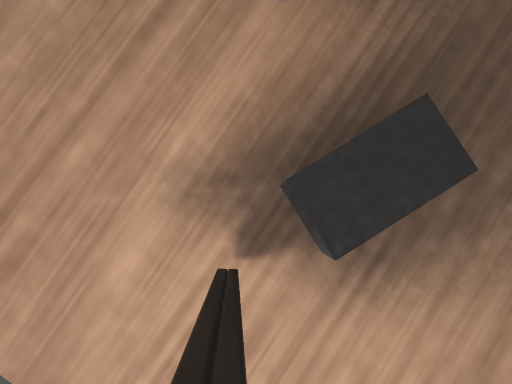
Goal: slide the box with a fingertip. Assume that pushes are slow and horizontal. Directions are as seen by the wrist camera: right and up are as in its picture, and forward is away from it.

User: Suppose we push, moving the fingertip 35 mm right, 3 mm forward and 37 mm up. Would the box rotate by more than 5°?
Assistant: Yes.

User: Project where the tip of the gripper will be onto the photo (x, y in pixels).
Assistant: [314, 183]
